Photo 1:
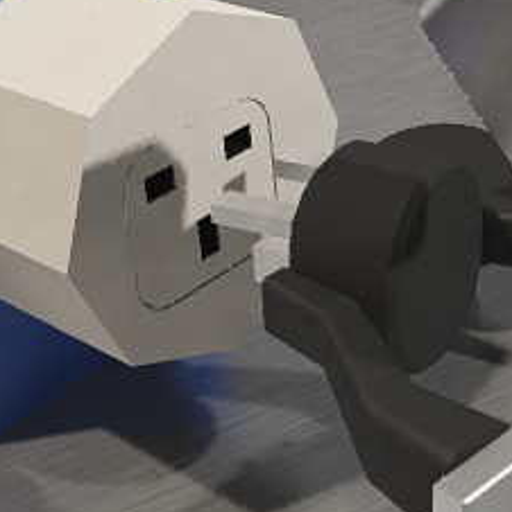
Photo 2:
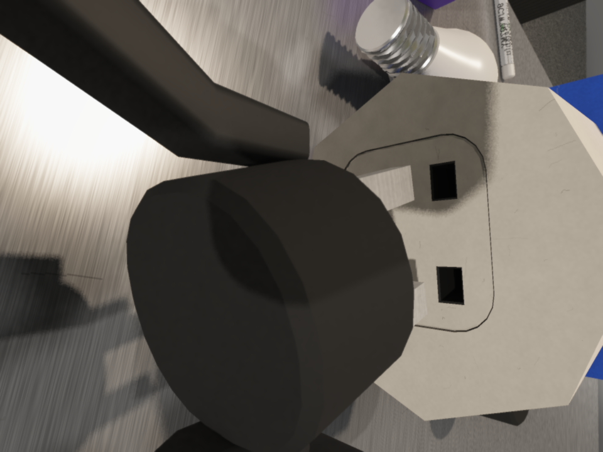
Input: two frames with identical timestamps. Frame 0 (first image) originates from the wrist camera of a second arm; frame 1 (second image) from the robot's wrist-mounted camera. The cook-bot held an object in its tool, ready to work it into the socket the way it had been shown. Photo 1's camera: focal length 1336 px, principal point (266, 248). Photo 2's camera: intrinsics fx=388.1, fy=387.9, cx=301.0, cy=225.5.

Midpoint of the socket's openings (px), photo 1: (205, 203)
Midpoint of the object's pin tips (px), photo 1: (254, 226)
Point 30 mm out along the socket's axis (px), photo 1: (316, 246)
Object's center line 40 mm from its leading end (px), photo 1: (437, 266)
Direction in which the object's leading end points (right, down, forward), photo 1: [-0.84, -0.20, 0.51]
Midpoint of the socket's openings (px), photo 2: (406, 234)
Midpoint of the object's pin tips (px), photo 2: (368, 239)
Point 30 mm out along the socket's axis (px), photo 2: (317, 246)
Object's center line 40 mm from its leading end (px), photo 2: (202, 317)
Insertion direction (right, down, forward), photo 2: [0.71, -0.05, 0.71]
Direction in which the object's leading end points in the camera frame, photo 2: [0.67, -0.23, 0.70]
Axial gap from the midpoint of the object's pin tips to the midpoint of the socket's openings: 13.6 mm
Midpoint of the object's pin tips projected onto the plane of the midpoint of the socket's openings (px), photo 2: (402, 235)
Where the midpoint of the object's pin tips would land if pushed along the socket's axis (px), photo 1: (206, 207)

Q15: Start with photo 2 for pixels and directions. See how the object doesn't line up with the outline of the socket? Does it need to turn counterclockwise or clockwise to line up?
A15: counterclockwise

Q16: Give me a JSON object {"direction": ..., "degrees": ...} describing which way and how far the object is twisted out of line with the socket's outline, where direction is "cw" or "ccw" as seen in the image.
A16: {"direction": "cw", "degrees": 2}

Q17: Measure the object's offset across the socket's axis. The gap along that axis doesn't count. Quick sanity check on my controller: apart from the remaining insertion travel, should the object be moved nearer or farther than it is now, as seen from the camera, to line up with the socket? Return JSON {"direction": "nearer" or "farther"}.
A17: {"direction": "nearer"}

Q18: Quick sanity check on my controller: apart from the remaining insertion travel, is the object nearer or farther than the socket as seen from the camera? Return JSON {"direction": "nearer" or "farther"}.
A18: {"direction": "farther"}
